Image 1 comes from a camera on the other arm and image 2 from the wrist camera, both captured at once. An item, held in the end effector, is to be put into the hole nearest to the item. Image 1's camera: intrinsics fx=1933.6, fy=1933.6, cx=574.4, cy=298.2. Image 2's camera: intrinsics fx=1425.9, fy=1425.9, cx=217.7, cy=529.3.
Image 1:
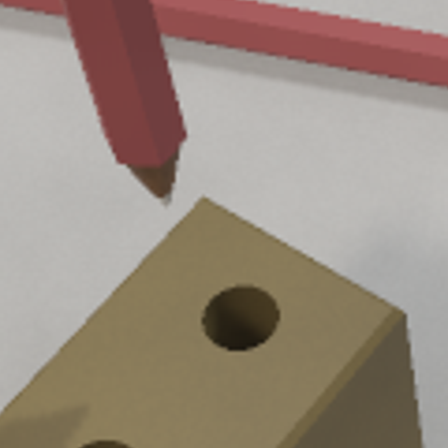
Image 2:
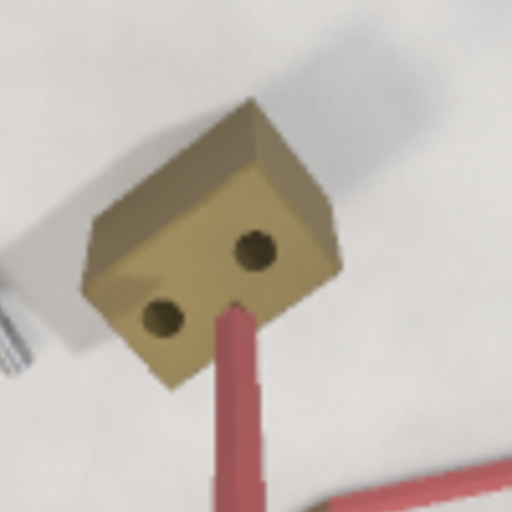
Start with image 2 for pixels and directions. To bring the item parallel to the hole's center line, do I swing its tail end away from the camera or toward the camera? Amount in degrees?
0 deg
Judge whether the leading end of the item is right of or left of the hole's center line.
Left
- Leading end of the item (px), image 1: (166,203)
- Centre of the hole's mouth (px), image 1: (240,318)
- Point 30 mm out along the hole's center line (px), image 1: (198,158)
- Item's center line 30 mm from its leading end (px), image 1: (107,8)
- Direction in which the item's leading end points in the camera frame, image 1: [0.00, 0.54, 0.84]
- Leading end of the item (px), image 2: (235,300)
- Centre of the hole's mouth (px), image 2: (255,251)
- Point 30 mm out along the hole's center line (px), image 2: (259,315)
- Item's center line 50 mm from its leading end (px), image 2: (238,433)
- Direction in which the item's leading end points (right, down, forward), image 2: [0.00, -0.55, 0.84]
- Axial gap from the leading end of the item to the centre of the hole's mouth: 23.9 mm
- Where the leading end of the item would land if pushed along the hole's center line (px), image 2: (234,250)
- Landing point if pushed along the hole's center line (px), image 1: (203,326)
